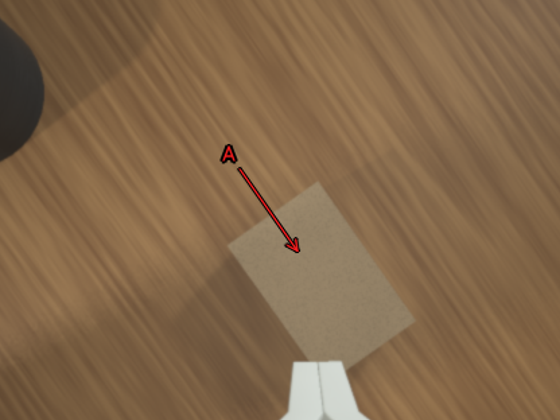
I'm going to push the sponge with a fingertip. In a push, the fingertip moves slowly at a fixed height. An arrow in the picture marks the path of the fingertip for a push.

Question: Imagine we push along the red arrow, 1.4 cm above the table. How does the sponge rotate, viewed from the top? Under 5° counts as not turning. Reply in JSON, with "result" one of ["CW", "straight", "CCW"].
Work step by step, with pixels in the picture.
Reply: The push goes from (239, 169) to (297, 250).
In the picture, it goes mostly down.
The center of mass is at (320, 283).
The push's line passes through the center of mass.
Pushing down, through the center of mass, slides it with almost no turn.
Answer: {"result": "straight"}
